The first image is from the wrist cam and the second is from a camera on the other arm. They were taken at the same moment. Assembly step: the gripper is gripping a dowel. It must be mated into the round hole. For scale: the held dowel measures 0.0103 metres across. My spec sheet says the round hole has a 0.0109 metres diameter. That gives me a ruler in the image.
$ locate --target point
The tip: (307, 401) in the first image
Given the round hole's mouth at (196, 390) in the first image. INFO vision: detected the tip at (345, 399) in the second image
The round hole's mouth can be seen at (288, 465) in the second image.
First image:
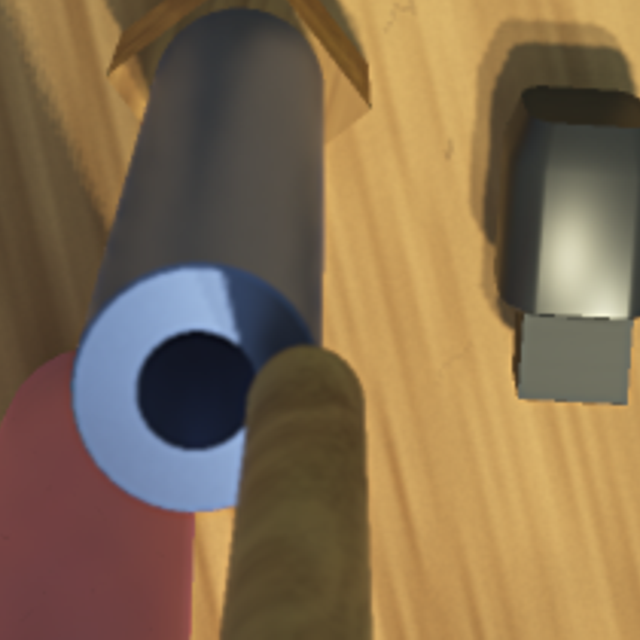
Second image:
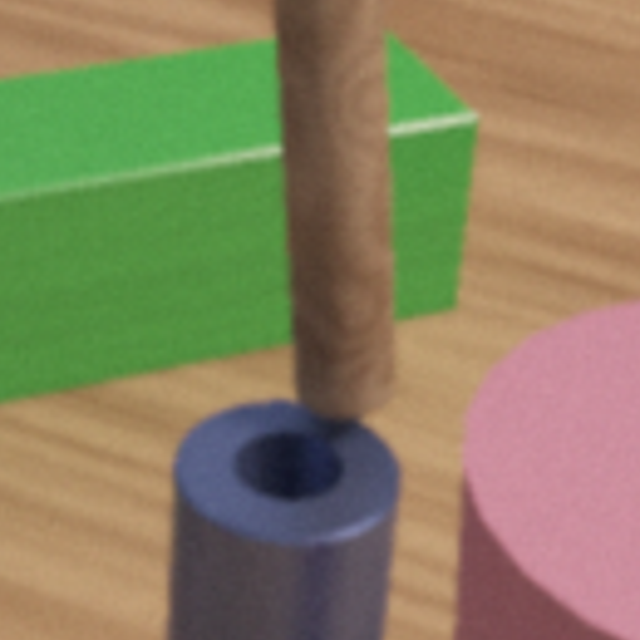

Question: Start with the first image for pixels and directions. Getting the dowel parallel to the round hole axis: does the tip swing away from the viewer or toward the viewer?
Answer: Toward

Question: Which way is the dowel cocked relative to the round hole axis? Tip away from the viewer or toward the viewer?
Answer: Away

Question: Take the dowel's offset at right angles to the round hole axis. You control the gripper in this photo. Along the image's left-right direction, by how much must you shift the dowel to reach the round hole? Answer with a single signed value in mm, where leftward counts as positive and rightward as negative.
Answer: +10 mm

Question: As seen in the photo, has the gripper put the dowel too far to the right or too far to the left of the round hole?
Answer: It has put it too far to the right.

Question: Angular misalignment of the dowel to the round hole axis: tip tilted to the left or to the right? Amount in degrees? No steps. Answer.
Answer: Right, 1°

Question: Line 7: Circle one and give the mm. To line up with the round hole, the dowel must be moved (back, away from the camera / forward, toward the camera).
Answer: Back, away from the camera, 1 mm

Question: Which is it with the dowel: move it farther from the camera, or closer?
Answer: Move it farther from the camera, 1 mm.
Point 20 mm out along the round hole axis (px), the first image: (172, 560)
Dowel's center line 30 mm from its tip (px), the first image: (296, 630)
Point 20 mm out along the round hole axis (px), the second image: (301, 295)
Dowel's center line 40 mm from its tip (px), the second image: (330, 29)
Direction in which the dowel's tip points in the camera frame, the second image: [0.06, 0.89, 0.45]
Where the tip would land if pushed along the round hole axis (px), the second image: (344, 419)
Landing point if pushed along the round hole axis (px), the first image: (307, 383)
